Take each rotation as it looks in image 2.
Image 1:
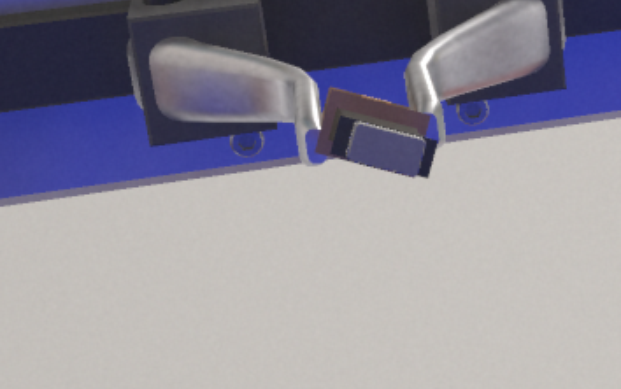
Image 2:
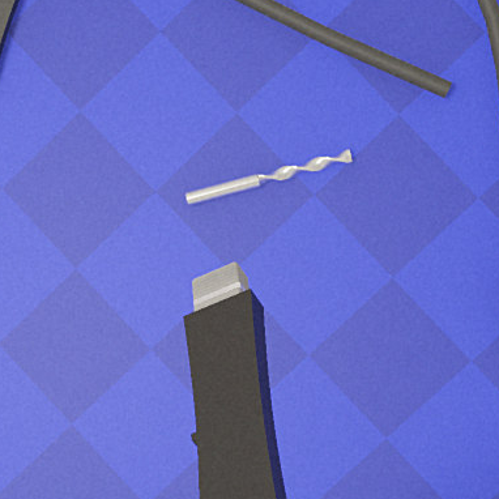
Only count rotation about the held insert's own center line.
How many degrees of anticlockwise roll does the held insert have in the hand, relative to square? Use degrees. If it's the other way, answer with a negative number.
23
